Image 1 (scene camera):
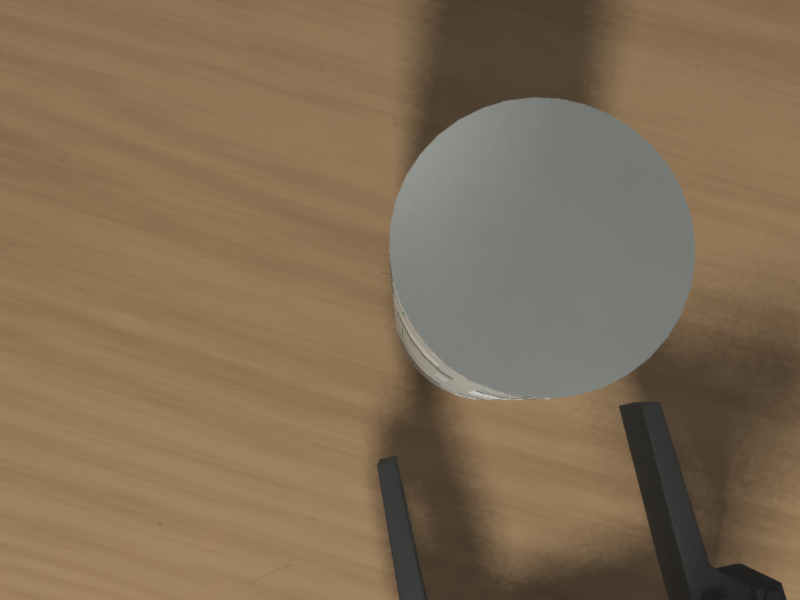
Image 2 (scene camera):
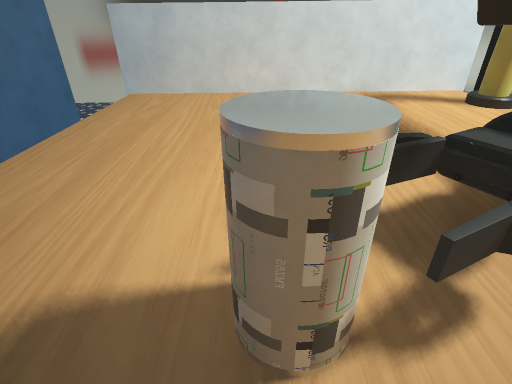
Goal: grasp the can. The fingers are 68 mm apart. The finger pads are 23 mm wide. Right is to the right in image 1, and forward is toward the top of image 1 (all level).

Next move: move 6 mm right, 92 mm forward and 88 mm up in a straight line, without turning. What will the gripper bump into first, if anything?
The can
